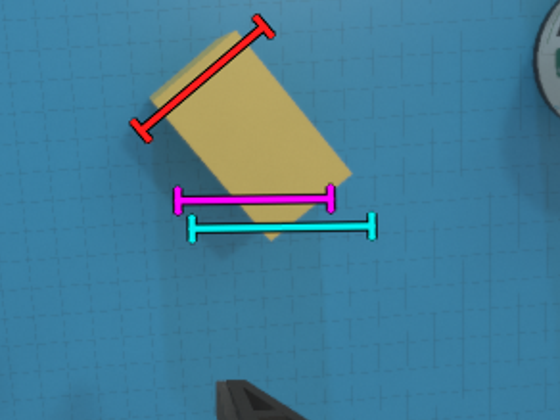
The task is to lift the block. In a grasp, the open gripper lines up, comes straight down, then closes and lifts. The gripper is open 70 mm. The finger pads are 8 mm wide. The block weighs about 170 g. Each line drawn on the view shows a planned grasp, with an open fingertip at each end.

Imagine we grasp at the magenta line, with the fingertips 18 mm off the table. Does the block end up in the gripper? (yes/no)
no
